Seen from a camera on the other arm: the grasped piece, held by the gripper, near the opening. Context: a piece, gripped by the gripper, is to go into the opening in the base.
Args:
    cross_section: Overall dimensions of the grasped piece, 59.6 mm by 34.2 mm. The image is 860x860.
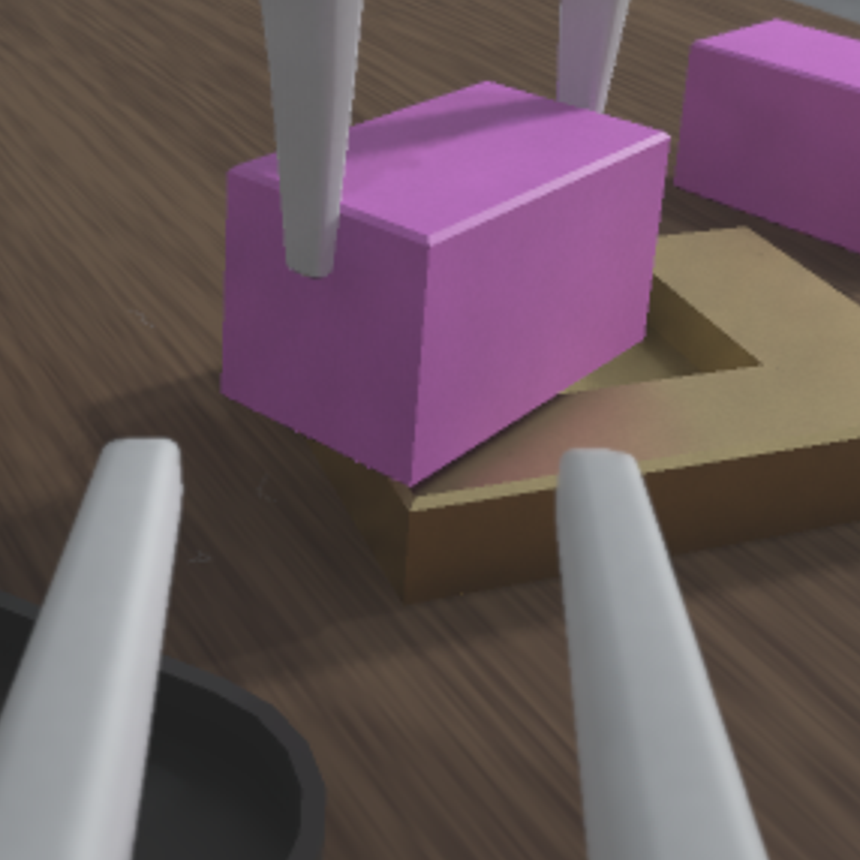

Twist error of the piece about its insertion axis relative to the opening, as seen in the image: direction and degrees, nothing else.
counterclockwise 31°

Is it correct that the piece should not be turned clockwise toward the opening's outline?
No

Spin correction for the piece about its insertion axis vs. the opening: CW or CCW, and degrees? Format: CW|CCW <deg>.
CW 31

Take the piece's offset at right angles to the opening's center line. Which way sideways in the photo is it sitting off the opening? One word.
left

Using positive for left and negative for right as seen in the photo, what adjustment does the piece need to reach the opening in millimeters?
-14 mm

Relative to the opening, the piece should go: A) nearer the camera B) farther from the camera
B

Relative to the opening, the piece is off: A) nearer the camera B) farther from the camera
A
